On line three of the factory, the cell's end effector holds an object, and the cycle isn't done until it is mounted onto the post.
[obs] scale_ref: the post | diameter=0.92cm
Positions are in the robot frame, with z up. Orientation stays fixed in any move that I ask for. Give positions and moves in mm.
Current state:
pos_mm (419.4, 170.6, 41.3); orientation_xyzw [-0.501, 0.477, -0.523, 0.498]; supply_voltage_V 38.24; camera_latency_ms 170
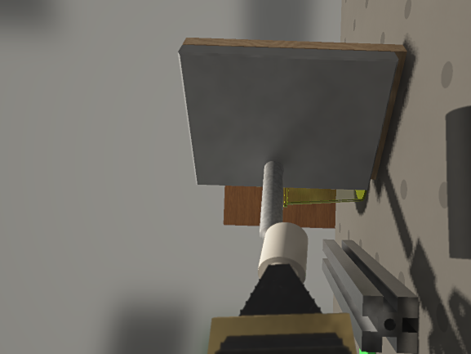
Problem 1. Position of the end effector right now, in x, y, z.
(419.4, 170.6, 41.3)

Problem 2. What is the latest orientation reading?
[-0.501, 0.477, -0.523, 0.498]
